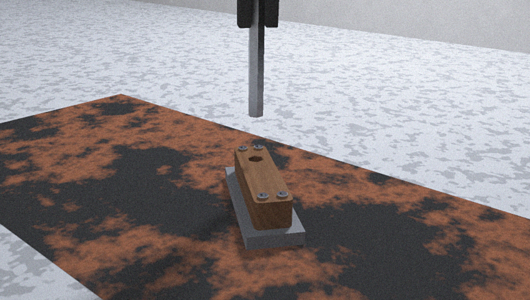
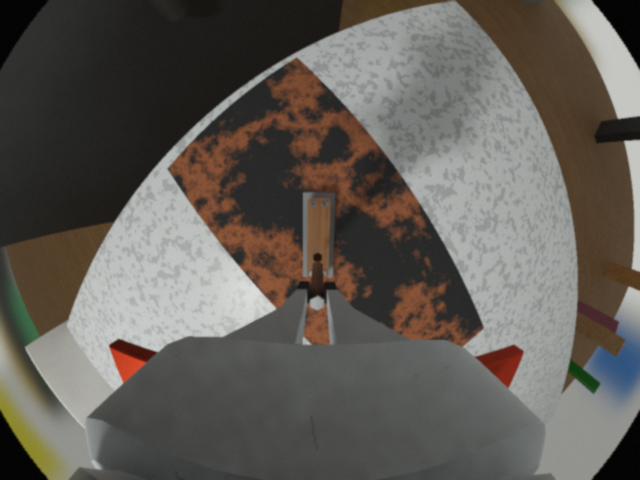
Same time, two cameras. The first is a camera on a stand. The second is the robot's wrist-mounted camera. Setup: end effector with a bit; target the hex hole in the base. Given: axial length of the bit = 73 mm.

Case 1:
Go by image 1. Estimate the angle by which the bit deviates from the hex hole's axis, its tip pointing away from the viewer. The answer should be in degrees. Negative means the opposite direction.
0.0
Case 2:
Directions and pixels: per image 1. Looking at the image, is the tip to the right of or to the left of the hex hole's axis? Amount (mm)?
left, 0.1 mm
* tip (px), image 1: (255, 115)
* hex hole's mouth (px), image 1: (255, 158)
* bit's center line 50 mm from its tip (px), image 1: (256, 34)
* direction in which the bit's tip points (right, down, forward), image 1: [-0.02, 0.92, 0.38]
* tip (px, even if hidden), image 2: (317, 266)
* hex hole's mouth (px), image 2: (317, 257)
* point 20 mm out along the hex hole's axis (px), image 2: (317, 263)
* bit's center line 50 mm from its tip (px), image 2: (317, 288)
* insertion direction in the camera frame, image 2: [-0.01, -0.18, 0.98]
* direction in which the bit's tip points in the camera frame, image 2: [0.00, -0.18, 0.98]
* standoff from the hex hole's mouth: 29.5 mm
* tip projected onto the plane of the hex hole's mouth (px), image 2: (317, 257)
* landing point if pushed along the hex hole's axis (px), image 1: (255, 158)
